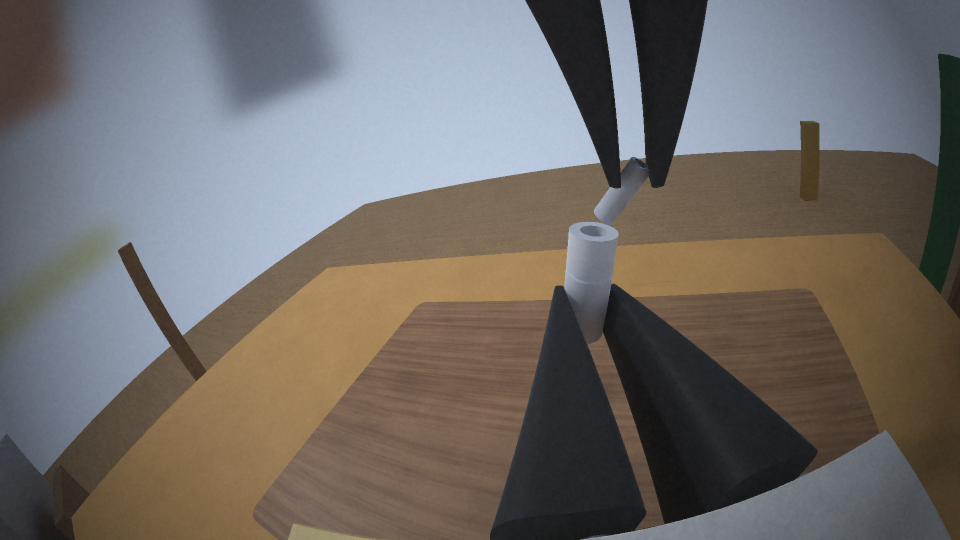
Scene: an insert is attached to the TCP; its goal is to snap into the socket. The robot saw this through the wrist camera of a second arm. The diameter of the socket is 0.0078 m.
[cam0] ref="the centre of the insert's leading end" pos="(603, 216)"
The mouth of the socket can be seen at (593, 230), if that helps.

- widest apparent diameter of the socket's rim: 28 px
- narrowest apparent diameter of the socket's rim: 10 px
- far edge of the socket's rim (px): (594, 225)
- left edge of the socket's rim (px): (580, 229)
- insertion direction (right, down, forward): [0.04, 0.87, 0.49]
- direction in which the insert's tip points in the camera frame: [-0.37, 0.65, 0.67]
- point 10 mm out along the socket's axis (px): (597, 196)
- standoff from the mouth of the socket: 4.3 mm
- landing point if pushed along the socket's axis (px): (601, 231)

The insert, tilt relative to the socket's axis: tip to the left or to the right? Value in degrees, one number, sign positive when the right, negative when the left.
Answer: -28

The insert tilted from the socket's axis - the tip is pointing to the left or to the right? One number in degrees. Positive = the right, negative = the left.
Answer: -28

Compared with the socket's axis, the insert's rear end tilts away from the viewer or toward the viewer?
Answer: toward

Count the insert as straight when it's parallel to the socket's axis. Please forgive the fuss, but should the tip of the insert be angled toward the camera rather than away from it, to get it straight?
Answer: Yes
